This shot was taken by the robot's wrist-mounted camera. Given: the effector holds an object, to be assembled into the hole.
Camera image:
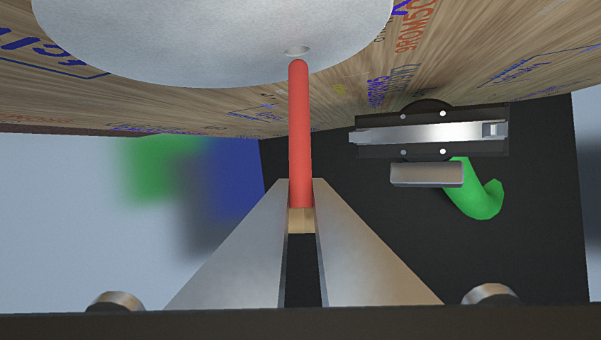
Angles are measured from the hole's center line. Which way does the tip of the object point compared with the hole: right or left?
Right
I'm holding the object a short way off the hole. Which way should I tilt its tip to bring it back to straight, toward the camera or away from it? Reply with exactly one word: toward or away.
toward
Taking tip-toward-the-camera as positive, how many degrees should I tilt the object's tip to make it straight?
17.2 degrees
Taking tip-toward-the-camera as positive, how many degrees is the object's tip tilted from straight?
-17.2 degrees
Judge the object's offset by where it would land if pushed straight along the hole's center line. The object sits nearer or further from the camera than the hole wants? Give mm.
Further, 2.2 mm.
